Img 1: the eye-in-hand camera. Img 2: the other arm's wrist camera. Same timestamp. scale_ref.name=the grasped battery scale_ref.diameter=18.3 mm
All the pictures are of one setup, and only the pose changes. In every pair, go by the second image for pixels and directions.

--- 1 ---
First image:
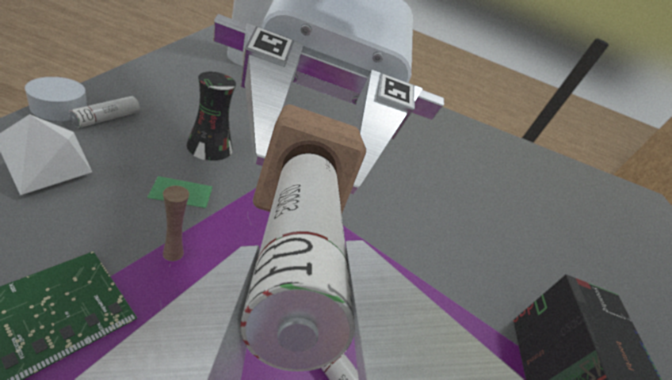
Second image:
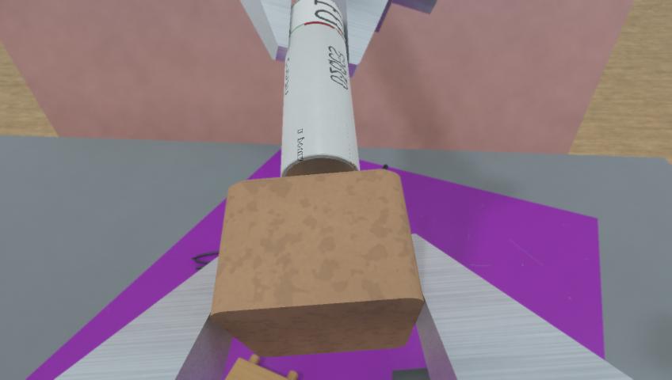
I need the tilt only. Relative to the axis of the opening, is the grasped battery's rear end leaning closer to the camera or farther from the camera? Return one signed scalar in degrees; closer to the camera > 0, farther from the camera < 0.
0

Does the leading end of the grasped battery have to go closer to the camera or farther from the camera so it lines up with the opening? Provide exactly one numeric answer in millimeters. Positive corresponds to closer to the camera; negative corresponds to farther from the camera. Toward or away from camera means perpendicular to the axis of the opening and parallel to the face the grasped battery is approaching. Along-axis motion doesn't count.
0.0

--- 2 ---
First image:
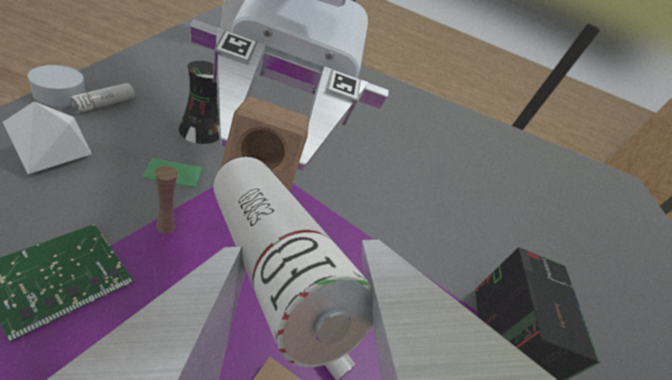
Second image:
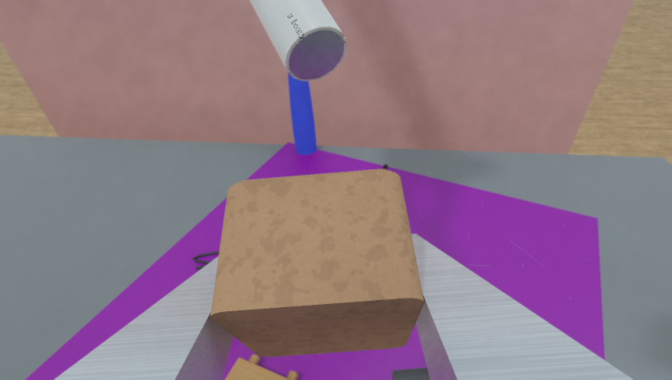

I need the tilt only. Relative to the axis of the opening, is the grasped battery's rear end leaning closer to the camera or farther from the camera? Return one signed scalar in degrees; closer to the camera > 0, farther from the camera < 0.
8

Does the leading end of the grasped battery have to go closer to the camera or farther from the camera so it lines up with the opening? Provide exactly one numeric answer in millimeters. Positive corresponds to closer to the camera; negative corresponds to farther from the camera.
-5.8

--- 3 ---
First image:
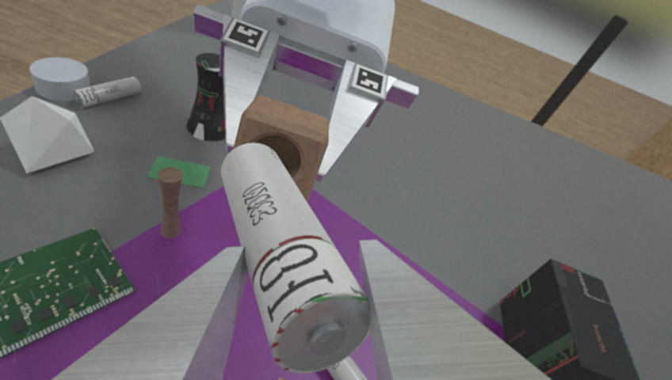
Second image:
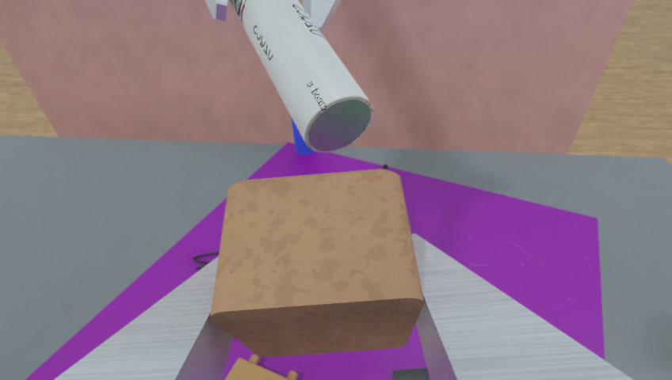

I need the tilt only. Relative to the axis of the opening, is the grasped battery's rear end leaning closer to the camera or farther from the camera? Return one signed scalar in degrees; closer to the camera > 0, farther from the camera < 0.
3

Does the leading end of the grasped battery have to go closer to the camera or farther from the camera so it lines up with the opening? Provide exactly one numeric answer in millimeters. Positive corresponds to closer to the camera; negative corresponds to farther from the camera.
-4.0
